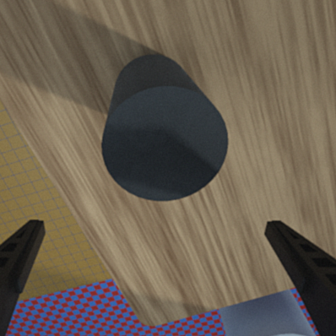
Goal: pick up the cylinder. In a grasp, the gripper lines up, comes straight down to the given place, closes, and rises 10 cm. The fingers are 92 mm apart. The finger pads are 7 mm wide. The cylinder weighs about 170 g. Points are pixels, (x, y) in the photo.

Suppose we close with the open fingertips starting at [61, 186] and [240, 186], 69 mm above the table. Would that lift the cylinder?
No.
